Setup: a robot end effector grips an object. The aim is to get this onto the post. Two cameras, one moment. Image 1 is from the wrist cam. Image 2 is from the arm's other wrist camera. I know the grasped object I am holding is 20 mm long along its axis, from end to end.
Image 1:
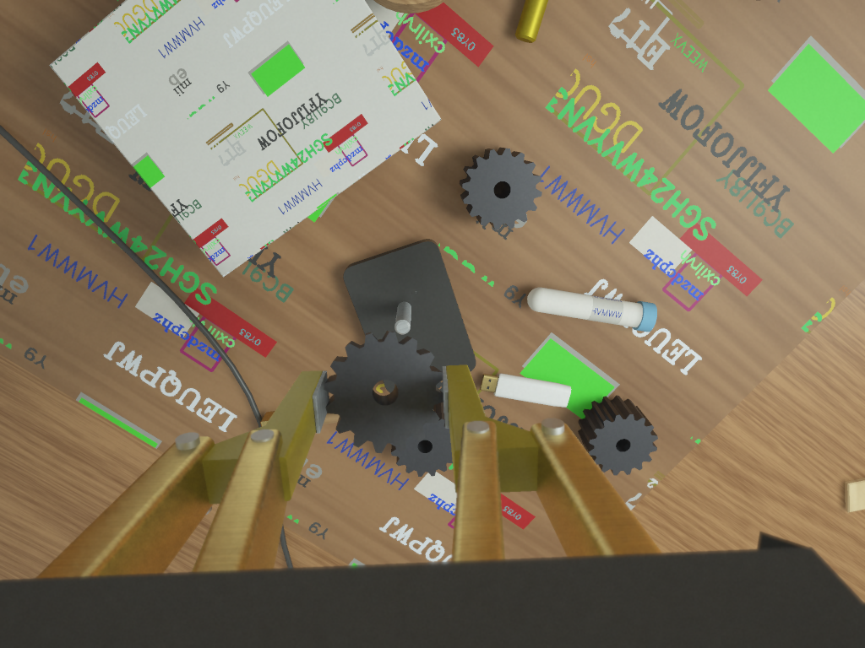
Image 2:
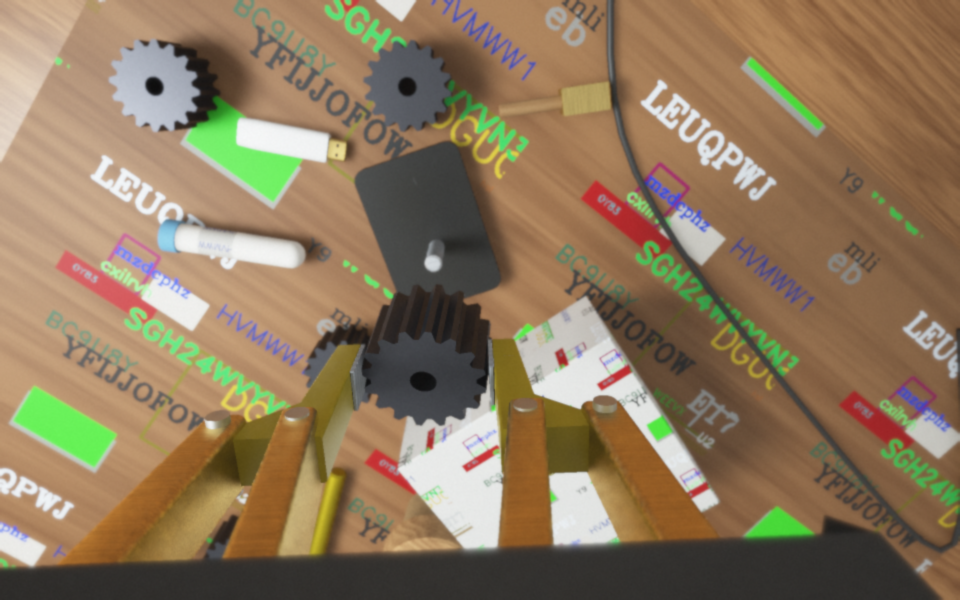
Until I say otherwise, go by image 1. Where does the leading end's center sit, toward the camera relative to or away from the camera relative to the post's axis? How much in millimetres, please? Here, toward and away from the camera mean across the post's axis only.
toward, 2.1 mm
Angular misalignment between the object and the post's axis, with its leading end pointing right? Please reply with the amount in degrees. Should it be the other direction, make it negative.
-3
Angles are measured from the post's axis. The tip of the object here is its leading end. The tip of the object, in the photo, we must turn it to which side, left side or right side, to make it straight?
right
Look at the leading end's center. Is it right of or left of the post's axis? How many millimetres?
left, 3.7 mm
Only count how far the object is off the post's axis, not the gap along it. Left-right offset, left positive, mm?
3.7 mm
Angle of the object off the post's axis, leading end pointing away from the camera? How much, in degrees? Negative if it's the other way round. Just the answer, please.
18
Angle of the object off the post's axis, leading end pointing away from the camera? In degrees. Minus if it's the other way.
18
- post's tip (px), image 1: (402, 327)
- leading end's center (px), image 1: (383, 384)
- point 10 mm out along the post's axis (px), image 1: (401, 336)
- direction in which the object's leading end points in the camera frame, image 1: [-0.11, -0.01, 0.99]
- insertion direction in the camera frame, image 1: [-0.01, -0.31, 0.95]
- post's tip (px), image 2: (433, 264)
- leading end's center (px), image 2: (434, 331)
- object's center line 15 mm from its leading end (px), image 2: (426, 368)
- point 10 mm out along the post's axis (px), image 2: (431, 271)
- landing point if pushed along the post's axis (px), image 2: (442, 271)
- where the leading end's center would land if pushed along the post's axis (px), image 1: (393, 321)
